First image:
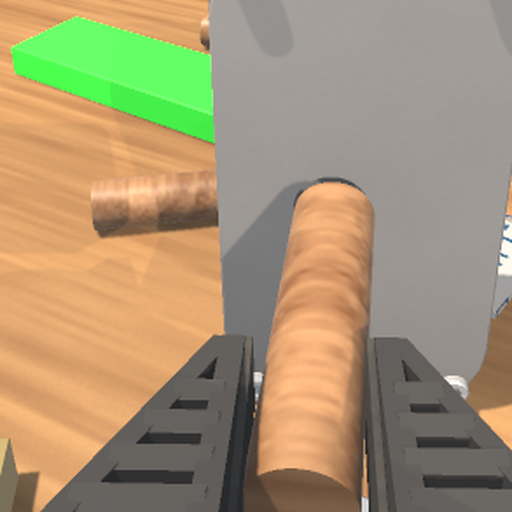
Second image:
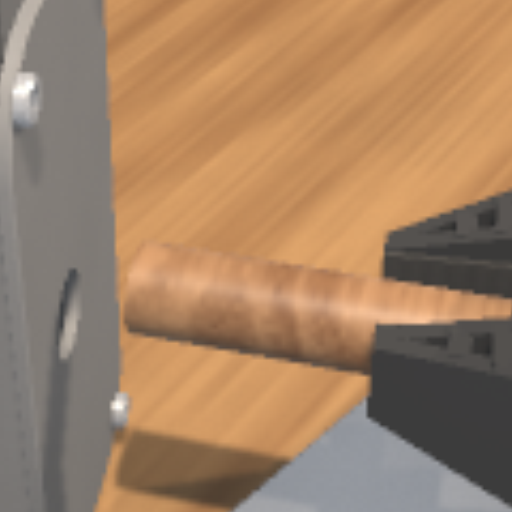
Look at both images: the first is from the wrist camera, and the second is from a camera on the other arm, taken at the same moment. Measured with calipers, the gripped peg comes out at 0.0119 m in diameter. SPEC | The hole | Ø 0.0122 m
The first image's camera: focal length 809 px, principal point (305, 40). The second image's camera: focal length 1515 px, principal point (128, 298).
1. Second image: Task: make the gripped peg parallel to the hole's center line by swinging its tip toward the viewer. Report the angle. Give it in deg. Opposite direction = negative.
4
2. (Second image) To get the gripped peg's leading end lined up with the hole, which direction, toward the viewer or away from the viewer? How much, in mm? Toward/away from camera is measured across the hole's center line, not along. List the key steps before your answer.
The second image: tip at (137, 287), hole at (69, 314)
The first image: tip at (334, 215), hole at (331, 208)
Let g be the gap along the axis, d the offset away from the second image's camera, and s the offset downward in the second image
s ≈ -4.4 mm
In the second image it looks 8.2 mm out along the axis: 0.98 g + 0.21 d = 8.2
In the first image it looks 0.4 mm across the axis (right is positive): 0.72 d - 0.69 s = 0.4
Solving: g = 9.2 mm, d = -3.7 mm
=> away, 3.7 mm
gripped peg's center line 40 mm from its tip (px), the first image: (305, 458)
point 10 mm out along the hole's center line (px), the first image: (332, 249)
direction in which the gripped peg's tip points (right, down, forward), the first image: [0.11, -0.43, 0.90]
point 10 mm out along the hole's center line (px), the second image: (145, 322)
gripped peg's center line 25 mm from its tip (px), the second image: (334, 320)
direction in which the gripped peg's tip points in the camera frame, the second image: [-0.96, -0.16, 0.24]
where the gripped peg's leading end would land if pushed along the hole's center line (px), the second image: (66, 279)
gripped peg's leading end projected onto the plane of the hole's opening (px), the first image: (333, 178)
